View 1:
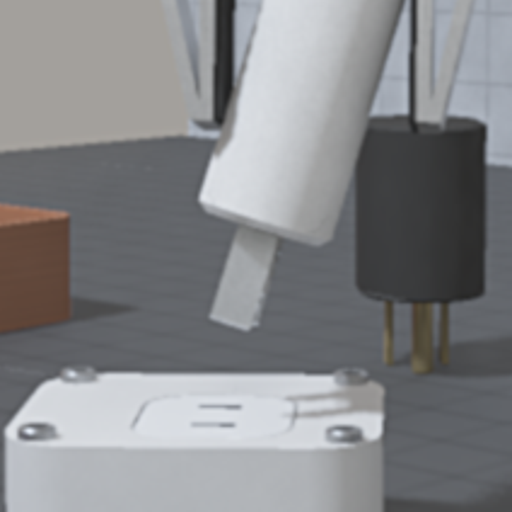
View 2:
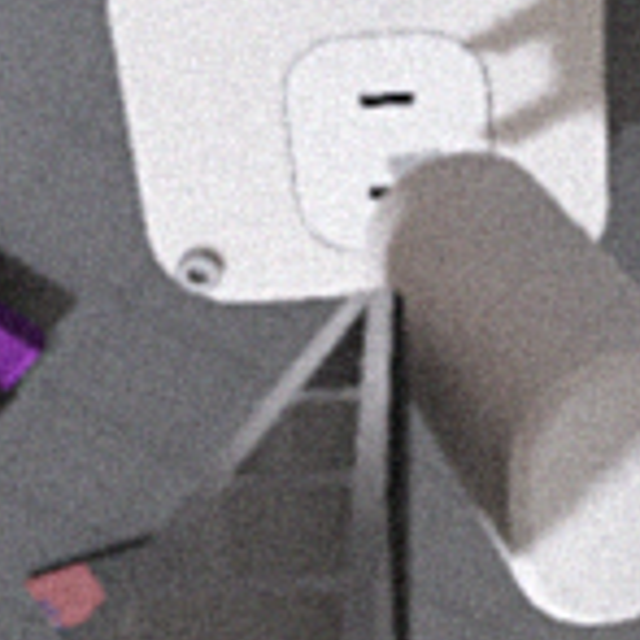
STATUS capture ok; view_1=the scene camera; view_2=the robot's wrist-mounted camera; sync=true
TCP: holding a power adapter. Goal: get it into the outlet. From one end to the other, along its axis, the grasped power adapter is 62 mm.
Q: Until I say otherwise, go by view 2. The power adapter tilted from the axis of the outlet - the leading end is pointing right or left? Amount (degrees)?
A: 16.6 degrees left
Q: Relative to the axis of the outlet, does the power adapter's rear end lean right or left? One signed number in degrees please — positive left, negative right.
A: -16.6
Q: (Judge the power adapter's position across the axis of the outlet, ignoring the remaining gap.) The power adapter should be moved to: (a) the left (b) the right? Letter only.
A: a
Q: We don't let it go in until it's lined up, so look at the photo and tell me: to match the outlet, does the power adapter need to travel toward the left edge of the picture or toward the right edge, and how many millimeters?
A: Toward the left edge, 2.7 mm
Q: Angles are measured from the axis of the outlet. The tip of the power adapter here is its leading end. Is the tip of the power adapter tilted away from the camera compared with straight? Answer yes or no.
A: yes
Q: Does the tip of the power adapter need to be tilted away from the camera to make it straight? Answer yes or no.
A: no
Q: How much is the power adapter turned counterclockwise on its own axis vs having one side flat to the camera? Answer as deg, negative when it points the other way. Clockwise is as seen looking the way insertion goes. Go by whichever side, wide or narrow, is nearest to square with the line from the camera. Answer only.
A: -29.6
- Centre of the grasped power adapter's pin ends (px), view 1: [234, 322]
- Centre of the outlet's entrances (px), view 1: [216, 415]
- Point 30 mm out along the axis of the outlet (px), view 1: [215, 222]
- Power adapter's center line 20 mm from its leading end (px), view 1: [273, 197]
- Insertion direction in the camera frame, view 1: [0.00, 0.99, 0.13]
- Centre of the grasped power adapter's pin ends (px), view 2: [414, 208]
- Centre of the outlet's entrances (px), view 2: [391, 146]
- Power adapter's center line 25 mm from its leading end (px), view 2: [487, 304]
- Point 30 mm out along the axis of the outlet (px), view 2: [390, 288]
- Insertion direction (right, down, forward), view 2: [-0.02, -0.53, 0.85]
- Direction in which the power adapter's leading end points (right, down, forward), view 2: [-0.30, -0.39, 0.87]
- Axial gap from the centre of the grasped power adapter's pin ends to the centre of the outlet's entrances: 14.6 mm
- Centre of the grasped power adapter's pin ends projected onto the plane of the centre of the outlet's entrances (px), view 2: [413, 143]
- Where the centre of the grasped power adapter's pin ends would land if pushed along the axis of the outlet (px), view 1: [234, 415]
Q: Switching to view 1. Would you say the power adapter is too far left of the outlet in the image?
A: No
